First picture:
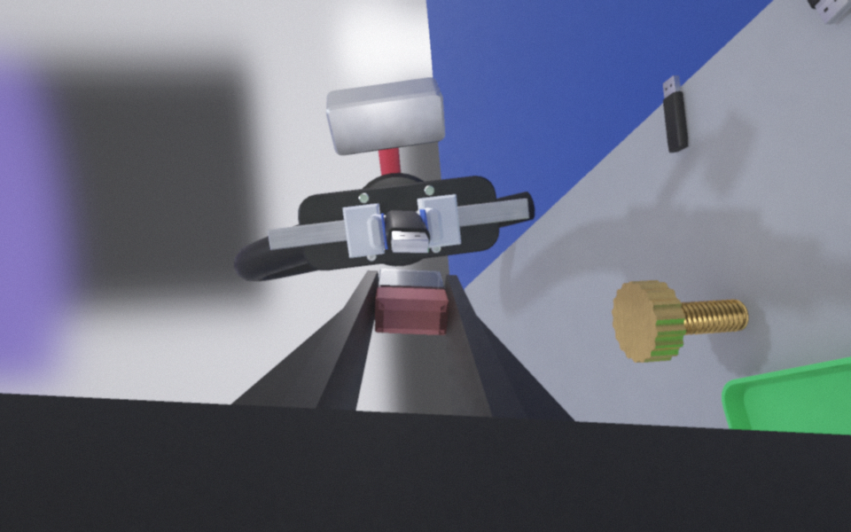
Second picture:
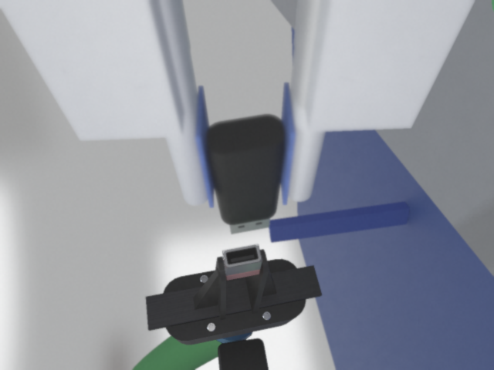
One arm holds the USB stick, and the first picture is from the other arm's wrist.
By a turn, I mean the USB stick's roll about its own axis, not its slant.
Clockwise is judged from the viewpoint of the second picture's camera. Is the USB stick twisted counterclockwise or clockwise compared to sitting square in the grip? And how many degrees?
8.6° counterclockwise
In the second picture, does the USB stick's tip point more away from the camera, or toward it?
Away
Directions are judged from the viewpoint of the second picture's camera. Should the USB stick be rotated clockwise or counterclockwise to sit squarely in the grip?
Clockwise
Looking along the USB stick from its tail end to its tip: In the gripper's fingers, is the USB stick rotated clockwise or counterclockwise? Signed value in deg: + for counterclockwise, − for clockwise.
+8.6
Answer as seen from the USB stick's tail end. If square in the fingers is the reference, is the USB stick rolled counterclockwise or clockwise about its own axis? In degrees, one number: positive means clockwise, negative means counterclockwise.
-8.6
